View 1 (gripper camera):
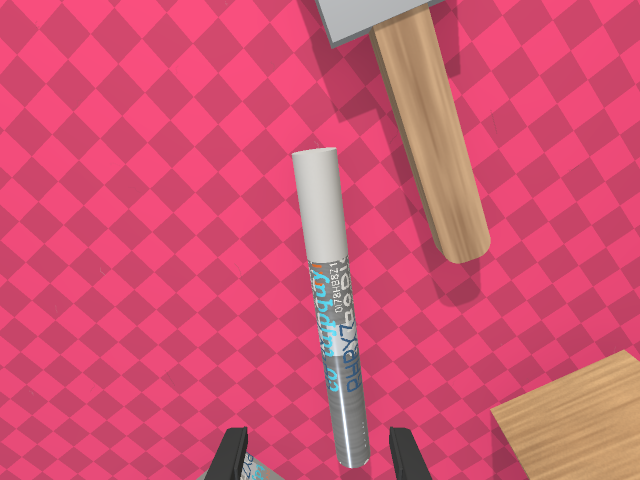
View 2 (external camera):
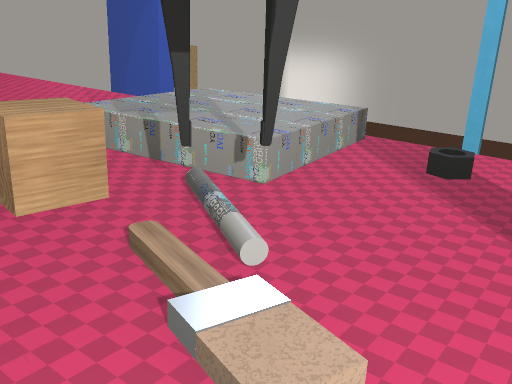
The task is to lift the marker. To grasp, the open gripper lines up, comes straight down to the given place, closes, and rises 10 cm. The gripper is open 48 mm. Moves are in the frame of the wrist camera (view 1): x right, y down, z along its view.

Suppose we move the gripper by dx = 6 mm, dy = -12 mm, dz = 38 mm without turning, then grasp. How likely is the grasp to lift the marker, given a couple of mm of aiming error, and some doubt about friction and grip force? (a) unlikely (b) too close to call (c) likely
c

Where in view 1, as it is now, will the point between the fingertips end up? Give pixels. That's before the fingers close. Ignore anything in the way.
(333, 362)
